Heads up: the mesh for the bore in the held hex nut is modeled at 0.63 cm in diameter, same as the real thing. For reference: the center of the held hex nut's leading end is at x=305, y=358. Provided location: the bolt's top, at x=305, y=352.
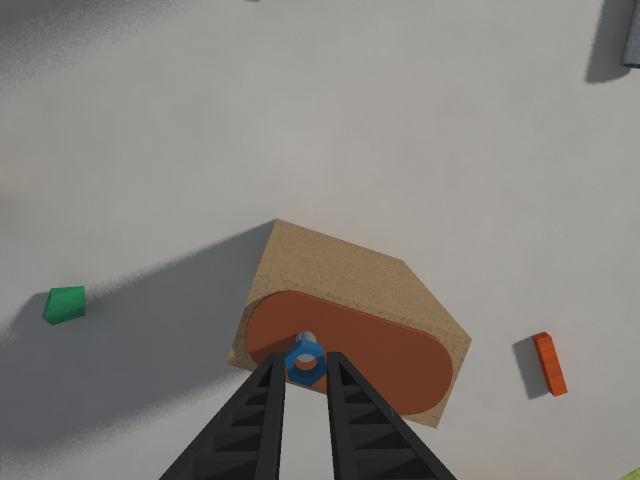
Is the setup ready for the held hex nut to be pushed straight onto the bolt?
Yes. It's lined up and straight, so slide it straight on.
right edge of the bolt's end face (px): x=316, y=352
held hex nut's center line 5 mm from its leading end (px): x=305, y=366
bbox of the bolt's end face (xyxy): [294, 341, 316, 362]
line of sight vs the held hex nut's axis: 21°
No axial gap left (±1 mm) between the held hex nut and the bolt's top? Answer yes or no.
no
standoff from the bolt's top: 4.3 mm
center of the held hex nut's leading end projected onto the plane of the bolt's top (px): x=305, y=352
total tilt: 0°
